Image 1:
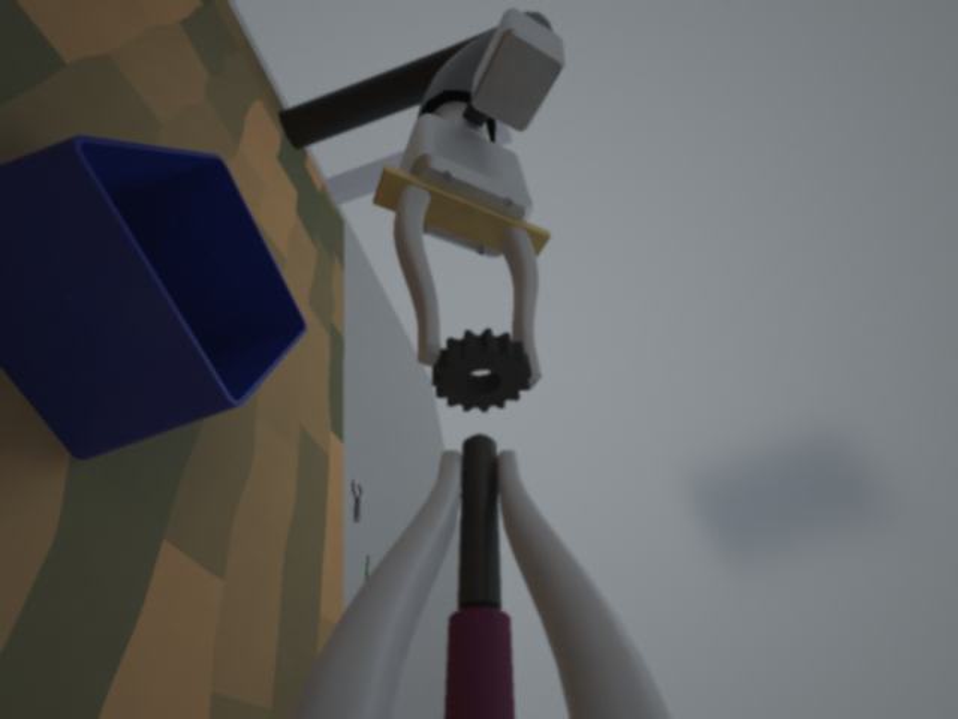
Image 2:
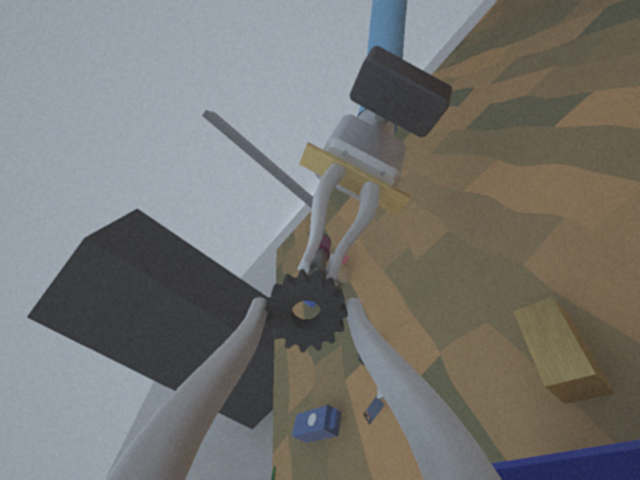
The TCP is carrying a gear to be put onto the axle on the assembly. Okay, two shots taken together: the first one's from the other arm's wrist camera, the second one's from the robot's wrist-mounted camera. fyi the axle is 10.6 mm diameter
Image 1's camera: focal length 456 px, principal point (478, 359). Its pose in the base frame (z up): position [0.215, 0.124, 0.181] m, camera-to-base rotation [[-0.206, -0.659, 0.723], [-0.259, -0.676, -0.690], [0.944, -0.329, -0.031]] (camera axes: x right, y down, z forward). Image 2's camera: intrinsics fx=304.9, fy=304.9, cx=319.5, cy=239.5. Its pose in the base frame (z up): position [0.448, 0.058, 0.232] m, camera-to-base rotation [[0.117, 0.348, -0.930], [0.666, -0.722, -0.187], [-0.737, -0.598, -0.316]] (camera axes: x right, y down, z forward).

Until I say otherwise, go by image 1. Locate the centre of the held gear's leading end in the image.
(482, 383)
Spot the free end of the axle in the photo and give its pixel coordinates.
(479, 440)
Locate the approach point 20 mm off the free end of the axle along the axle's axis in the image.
(479, 390)
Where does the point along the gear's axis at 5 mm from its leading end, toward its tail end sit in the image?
(481, 372)
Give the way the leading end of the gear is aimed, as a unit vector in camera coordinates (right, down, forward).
[0.08, 0.73, -0.68]
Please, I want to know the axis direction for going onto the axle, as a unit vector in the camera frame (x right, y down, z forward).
[0.00, 0.71, -0.70]
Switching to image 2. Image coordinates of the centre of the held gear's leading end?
(306, 305)
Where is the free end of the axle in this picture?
(316, 278)
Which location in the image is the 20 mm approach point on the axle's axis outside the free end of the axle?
(313, 292)
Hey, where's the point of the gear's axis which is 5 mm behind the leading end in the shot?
(306, 310)
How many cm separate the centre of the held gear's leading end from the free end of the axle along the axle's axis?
2.73 cm
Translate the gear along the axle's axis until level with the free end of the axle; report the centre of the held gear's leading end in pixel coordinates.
(310, 284)
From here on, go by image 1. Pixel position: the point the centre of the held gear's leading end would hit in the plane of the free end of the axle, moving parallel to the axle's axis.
(482, 448)
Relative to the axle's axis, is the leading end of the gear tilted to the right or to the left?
Right
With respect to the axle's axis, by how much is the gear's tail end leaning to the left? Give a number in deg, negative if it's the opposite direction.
+4
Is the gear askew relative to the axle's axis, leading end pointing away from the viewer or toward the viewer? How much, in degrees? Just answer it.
2° away
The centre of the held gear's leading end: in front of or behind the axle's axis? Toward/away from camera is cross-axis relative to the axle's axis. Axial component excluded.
Behind
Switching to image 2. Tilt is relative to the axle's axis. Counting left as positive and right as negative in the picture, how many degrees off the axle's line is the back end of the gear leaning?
-5°
